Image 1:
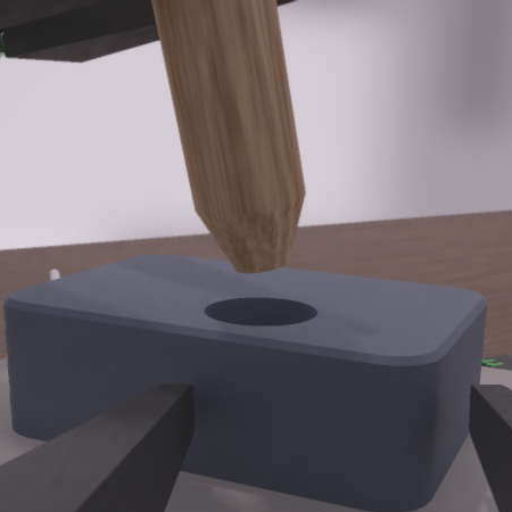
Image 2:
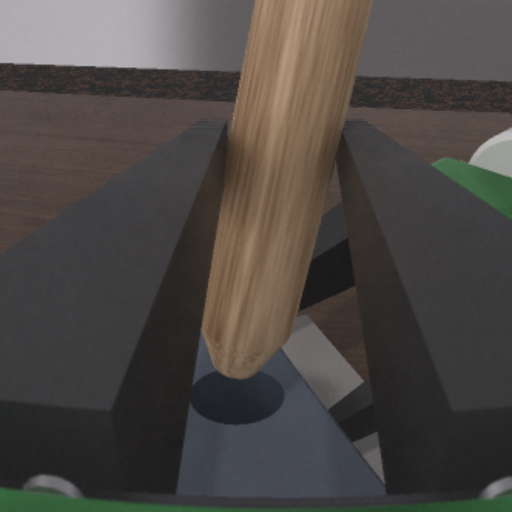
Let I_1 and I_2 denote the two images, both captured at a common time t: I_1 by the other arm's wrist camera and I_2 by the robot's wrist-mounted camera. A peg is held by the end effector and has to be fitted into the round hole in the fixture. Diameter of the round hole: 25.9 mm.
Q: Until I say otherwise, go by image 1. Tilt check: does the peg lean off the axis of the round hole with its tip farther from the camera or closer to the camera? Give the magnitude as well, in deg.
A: farther, 5°
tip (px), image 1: [262, 264]
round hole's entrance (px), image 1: [261, 310]
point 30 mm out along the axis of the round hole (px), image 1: [263, 178]
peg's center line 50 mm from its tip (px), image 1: [219, 30]
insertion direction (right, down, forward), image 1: [-0.04, 0.96, 0.27]
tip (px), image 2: [235, 363]
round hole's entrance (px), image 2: [236, 395]
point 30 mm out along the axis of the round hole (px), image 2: [233, 302]
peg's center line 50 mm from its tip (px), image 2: [271, 200]
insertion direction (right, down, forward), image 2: [0.00, 0.98, 0.21]
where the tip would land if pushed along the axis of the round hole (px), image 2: [236, 394]
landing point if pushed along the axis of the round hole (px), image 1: [261, 310]
